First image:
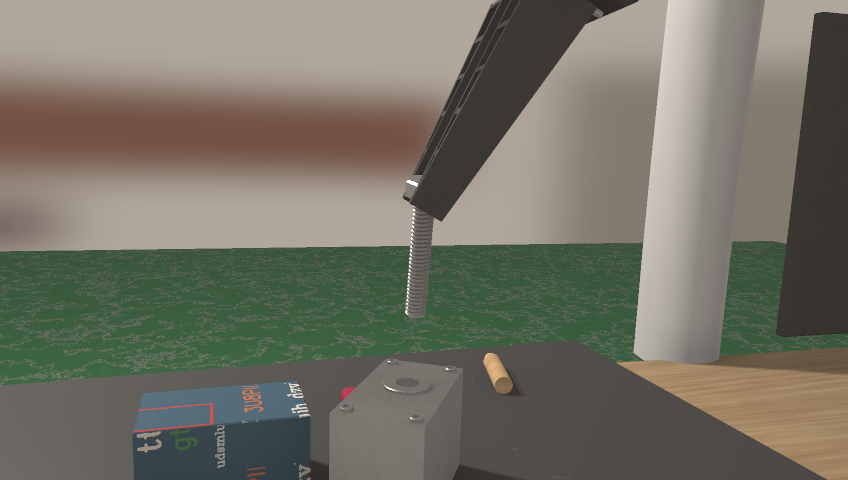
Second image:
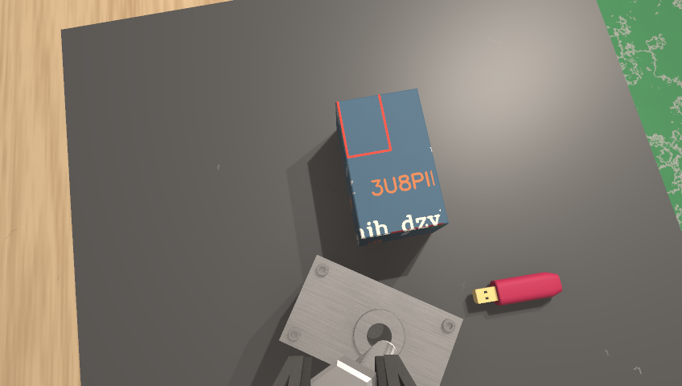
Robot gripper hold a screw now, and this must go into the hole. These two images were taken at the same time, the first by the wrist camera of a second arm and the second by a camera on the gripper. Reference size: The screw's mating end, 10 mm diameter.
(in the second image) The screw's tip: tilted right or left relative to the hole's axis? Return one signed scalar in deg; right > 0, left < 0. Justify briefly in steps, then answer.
Tip at [384, 353]
50 mm back along its center line: [355, 384]
If it were straight, that would be at [402, 382]
The difference has a component of 46.6 px left
At about 3.75 px/mm, that's 46.6 / 3.75 = 12.4 mm
Its back end leans asin(12.4 / 50) = 14° that way, so its tip points right
Answer: 14
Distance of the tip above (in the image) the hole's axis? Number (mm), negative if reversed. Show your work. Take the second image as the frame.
Tip at [384, 353], hole at [379, 336]
Gap along the axis ≈ 35.0 mm
Pushed straight in, it lands at [377, 341]
Its miss has a component of 5.8 px down in the image
Scale that way ≈ 2.28 px/mm
Offset = 5.8 / 2.28 = 2.5 mm
Answer: -2.5
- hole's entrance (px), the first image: [407, 382]
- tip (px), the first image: [415, 313]
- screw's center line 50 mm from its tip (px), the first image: [423, 215]
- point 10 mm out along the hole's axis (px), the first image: [408, 362]
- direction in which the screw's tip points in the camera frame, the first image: [-0.08, 0.92, 0.40]
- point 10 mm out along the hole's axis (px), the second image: [381, 338]
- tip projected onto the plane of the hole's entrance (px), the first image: [413, 383]
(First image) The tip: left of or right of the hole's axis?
right
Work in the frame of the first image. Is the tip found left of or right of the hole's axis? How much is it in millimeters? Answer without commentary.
right, 2.6 mm
